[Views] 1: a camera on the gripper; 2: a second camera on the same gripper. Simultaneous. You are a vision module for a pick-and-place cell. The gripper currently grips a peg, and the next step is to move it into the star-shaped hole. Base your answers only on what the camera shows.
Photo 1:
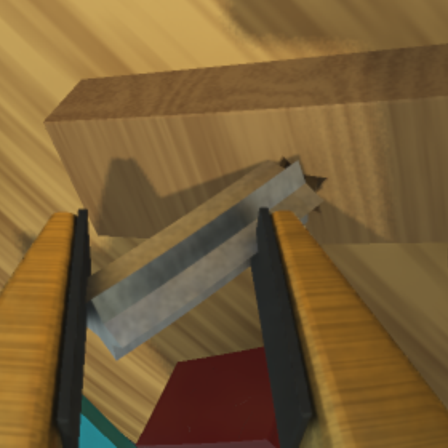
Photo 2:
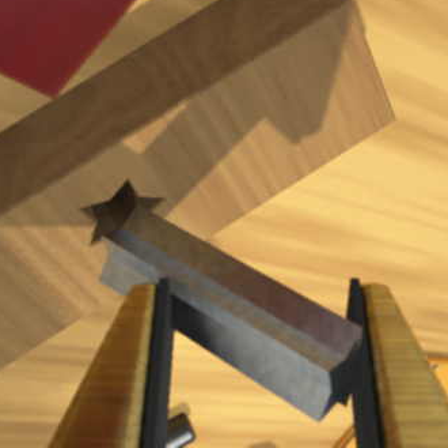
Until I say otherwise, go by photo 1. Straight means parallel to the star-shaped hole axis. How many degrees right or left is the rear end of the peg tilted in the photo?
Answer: 27.8° left.

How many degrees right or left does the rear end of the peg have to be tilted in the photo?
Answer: 27.8° right.

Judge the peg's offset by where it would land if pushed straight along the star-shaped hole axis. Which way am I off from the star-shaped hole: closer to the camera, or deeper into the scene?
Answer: Closer to the camera.

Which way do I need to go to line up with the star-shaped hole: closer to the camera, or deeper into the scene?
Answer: Deeper into the scene.

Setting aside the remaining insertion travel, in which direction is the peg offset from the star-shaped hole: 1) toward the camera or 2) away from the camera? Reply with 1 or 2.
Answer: 1

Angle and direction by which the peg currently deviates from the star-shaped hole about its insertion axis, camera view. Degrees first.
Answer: 20.1° clockwise

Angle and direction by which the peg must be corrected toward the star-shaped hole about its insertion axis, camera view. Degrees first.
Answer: 20.1° counterclockwise

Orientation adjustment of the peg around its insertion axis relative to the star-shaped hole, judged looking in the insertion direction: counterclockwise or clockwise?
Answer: counterclockwise

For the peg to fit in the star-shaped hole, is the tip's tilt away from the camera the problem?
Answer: No
